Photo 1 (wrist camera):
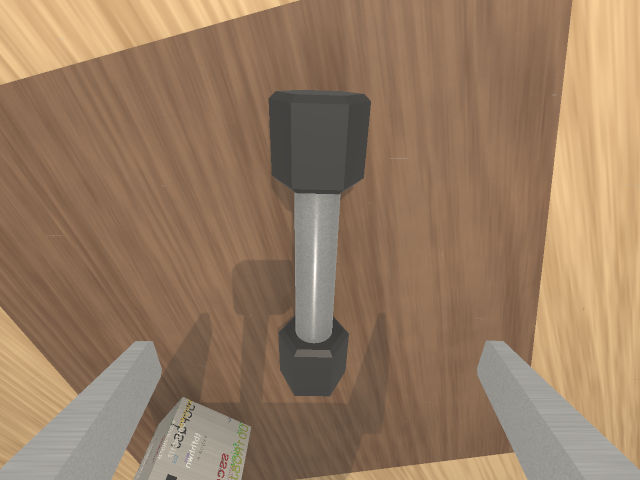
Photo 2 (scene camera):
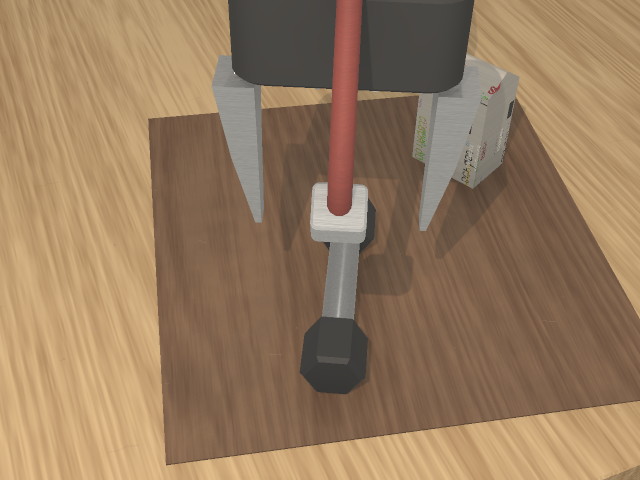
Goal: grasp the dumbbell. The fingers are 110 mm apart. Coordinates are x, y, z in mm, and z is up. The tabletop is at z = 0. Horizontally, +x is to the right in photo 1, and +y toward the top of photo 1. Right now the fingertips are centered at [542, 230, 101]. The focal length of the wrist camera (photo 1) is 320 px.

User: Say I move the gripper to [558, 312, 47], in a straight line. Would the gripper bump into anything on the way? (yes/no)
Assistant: no

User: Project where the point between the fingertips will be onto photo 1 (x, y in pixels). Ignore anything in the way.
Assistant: [363, 80]

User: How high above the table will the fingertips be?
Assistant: 47 mm
